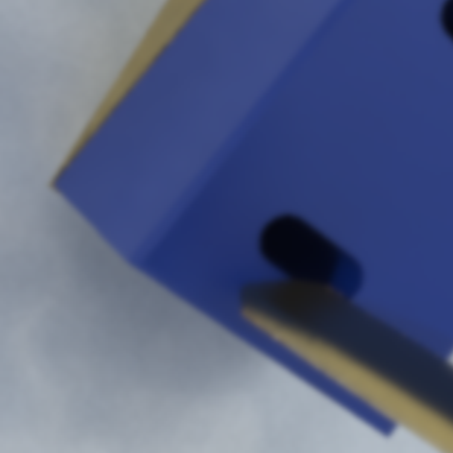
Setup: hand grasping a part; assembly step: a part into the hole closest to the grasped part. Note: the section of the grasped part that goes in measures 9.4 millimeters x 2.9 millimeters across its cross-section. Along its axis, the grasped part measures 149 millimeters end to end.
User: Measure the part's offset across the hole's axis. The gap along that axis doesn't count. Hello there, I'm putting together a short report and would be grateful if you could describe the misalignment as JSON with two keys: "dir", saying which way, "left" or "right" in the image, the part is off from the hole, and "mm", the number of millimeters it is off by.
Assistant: {"dir": "left", "mm": 5.0}
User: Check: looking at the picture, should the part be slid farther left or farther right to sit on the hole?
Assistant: Farther right
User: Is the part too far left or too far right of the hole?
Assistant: left
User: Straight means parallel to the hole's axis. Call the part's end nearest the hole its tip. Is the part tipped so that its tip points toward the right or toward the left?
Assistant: Its tip points toward the left.
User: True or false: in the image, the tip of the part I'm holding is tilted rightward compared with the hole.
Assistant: False
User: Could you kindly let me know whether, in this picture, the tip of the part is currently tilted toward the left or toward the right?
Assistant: The tip is tilted toward the left.
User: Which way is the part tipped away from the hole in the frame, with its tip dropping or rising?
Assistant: rising
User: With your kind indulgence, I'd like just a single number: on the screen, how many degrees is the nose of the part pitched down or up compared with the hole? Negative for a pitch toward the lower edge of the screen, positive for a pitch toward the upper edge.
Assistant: +5°
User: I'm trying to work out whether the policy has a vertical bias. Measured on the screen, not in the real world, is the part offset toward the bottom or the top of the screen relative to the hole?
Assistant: Bottom
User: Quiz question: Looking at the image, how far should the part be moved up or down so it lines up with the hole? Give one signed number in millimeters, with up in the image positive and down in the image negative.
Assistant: +1.9 mm
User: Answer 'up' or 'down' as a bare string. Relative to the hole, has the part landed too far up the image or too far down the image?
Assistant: down
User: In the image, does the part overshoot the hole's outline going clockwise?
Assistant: No.
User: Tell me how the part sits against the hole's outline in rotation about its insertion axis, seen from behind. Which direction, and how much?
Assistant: Counterclockwise, 37 degrees
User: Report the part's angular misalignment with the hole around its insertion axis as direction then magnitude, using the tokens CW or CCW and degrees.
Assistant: CCW 37
